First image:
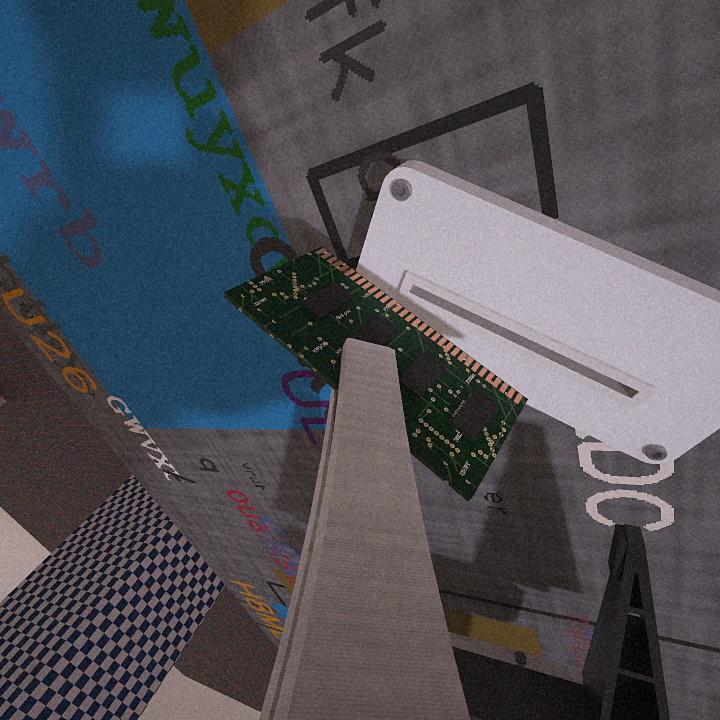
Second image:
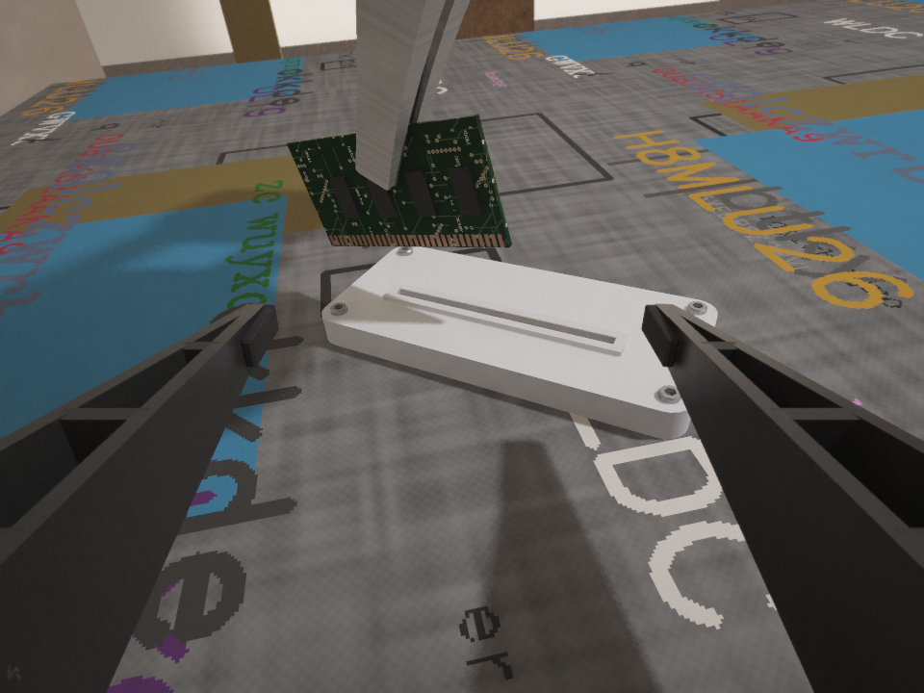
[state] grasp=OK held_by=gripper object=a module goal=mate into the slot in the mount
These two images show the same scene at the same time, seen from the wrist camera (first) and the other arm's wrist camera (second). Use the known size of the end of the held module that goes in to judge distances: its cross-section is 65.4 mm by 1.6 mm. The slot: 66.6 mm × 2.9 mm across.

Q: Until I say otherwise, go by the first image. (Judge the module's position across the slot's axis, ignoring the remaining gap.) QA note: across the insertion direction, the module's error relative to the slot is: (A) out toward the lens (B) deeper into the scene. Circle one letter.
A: A
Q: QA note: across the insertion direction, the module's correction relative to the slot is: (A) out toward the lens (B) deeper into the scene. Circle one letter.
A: B
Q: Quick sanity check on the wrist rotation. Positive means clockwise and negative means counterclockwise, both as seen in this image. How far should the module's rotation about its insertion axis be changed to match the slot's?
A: -4.3°
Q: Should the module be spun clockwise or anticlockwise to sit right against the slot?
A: anticlockwise
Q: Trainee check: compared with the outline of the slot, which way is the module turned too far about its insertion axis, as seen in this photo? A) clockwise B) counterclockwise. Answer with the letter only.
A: A
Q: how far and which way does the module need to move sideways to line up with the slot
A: 26.5 mm right
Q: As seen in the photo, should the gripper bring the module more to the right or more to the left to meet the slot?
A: It should bring it more to the right.
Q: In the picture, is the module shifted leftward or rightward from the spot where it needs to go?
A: It's shifted leftward.
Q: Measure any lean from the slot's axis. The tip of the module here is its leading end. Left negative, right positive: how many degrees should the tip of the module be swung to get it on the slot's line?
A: -12.7°
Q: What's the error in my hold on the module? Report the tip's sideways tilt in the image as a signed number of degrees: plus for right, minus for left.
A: 12.7°
